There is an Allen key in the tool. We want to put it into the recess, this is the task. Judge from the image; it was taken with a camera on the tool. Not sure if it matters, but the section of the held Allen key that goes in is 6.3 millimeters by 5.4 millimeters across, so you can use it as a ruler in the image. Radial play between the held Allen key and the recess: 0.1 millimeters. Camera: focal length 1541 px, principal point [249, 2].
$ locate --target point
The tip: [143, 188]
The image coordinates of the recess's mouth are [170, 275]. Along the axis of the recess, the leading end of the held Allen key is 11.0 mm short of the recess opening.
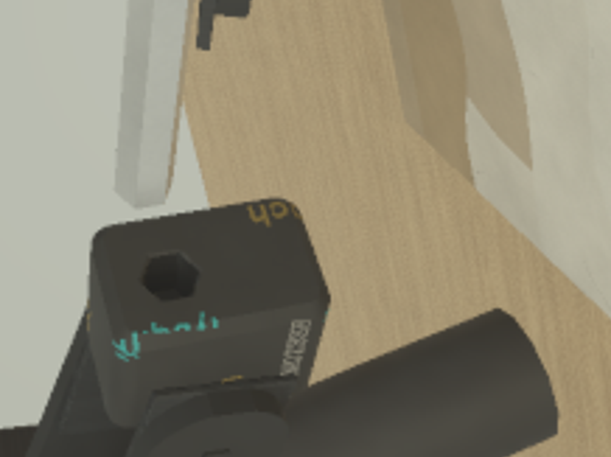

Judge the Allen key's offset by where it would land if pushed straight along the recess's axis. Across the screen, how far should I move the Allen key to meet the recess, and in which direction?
3.9 mm to the right
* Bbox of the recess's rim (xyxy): [142, 251, 198, 299]
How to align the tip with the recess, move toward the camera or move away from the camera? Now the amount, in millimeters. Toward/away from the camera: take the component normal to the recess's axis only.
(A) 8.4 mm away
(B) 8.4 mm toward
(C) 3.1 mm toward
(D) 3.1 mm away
C
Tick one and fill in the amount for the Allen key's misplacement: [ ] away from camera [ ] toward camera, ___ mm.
Away from camera, 3.1 mm
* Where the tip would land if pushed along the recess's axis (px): [137, 247]
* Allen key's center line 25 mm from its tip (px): [158, 27]
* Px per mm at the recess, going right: 9.3
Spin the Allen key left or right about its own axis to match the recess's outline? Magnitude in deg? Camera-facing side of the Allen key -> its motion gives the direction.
0 degrees
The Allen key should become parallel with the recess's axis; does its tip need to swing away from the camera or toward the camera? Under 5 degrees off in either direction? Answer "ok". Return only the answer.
ok
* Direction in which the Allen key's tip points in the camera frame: [-0.11, 0.68, 0.73]
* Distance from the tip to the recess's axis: 5.0 mm
